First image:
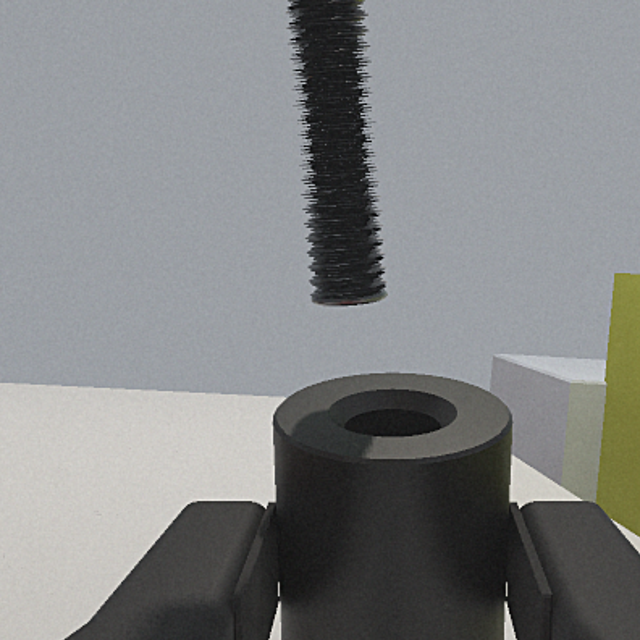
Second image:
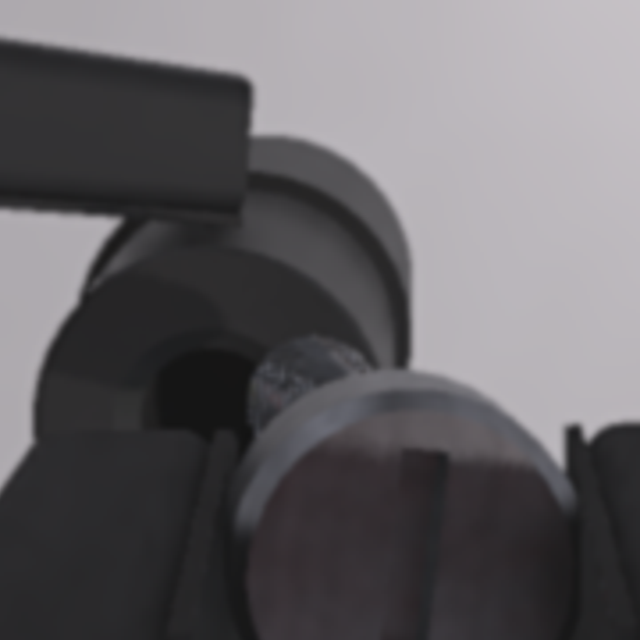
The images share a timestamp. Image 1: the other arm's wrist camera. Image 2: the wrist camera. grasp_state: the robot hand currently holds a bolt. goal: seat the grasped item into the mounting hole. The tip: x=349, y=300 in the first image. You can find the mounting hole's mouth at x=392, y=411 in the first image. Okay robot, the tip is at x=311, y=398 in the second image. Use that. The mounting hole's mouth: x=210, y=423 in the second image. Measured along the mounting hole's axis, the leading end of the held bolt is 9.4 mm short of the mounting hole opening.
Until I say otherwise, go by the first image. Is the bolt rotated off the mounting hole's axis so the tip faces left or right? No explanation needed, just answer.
right
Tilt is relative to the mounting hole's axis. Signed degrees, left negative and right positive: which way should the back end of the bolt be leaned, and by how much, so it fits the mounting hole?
+4°
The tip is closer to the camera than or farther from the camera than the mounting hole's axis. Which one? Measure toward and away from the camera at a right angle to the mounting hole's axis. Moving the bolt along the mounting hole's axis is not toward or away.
farther
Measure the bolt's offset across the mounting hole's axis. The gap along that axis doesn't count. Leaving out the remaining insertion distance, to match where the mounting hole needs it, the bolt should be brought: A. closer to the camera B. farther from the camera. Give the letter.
A
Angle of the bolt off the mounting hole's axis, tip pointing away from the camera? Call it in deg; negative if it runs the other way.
-7
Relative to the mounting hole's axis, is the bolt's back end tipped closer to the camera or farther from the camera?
farther
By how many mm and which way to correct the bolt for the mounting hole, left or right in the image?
4 mm right
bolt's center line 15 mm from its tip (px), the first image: x=337, y=147
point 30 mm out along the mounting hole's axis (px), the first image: x=392, y=96
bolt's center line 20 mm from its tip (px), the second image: x=343, y=453
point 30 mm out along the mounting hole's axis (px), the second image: x=162, y=545
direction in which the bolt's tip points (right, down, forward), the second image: [-0.14, -0.07, 0.99]
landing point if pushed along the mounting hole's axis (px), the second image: x=317, y=368
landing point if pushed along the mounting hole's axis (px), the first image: x=350, y=387
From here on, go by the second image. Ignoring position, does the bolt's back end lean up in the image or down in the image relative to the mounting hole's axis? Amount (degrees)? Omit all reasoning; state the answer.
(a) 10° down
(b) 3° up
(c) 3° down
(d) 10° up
b
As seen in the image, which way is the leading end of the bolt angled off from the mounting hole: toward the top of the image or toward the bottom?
bottom
